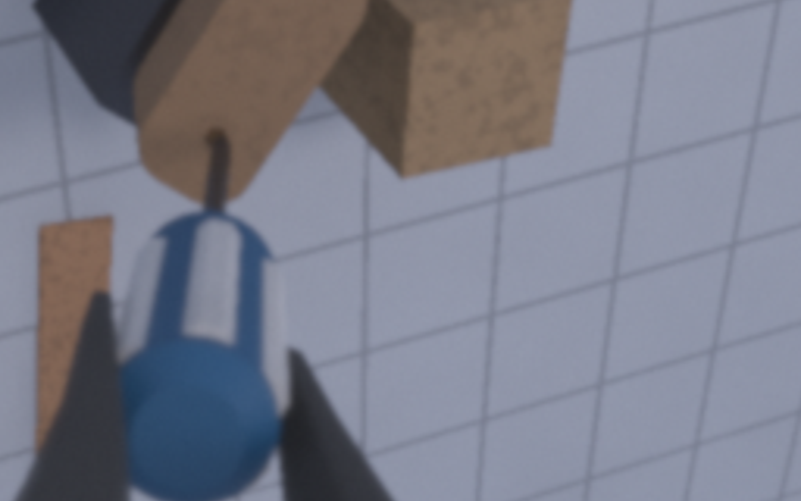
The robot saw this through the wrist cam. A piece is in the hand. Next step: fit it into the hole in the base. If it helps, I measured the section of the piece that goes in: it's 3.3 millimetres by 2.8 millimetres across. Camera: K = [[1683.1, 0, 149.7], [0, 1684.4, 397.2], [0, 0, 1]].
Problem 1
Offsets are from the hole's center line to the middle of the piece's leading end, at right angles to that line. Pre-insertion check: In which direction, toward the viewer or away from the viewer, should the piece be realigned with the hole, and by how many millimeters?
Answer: Toward the viewer, 0.8 mm
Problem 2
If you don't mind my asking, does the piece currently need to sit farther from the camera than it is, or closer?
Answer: closer
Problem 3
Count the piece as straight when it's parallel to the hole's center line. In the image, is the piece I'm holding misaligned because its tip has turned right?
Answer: Yes
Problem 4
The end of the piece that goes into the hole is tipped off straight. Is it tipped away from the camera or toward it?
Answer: away
